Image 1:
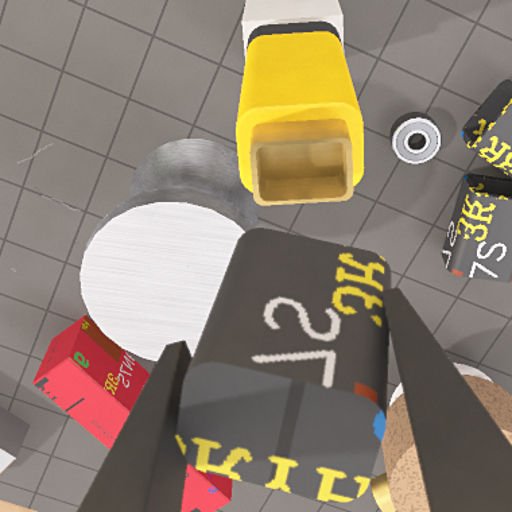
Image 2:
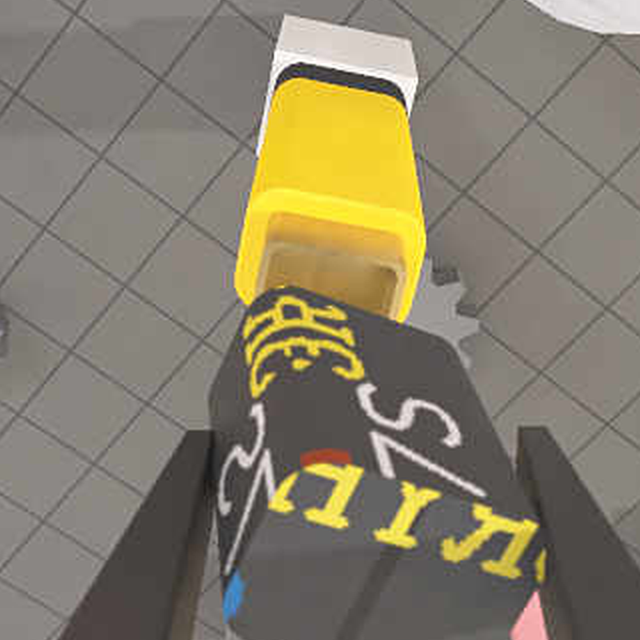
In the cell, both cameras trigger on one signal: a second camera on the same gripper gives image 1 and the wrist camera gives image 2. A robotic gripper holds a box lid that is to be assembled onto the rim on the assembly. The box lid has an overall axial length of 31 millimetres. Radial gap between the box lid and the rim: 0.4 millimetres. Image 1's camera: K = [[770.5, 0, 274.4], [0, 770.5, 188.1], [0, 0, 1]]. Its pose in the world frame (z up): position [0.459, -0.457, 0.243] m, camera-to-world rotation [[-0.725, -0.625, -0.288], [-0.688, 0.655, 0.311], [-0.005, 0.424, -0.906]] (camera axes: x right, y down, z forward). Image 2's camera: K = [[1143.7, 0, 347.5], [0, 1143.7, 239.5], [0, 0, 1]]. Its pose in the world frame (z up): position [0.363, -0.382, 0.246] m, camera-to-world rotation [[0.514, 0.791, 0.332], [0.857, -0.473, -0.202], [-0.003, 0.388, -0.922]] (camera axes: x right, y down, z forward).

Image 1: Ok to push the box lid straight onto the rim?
No. Tilt the box lid's tail end 9° to the right, pivoting on its leading end. Twist it 13° anticlockwise, as seen from its tail end. Move the box lid 5.3 mm toward the viewer. Then guide it straight on.
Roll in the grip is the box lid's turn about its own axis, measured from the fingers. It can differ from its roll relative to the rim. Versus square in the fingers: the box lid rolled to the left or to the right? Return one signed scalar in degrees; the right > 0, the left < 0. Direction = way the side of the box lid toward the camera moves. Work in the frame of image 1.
26
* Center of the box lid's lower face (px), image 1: (307,286)
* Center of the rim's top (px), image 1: (302,172)
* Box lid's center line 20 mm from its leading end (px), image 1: (289,373)
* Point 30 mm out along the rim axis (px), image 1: (307,252)
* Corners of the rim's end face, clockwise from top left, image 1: (248,143), (352,137), (353,200), (254,206)
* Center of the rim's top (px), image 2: (328,296)
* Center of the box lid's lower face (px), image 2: (334,383)
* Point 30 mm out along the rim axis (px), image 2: (322,420)
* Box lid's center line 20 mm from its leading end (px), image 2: (366,499)
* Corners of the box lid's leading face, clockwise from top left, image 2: (262,272), (473,347), (400,482), (194,419)
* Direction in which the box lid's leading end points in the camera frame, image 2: [-0.15, -0.39, 0.91]
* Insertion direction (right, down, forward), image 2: [0.00, -0.39, 0.92]
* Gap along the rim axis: 31.2 mm
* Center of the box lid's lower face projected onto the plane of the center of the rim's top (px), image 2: (338,260)
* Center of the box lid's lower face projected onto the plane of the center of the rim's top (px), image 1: (302,197)
